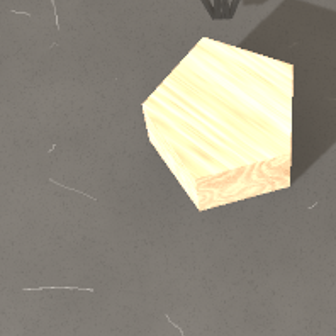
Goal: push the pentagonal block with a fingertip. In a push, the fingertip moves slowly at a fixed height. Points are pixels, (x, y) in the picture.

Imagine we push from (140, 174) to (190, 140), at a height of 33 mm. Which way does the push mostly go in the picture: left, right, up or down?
right

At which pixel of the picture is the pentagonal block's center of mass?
(226, 124)

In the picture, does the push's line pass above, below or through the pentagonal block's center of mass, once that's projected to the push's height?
Through it

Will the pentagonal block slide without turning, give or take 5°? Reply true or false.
true
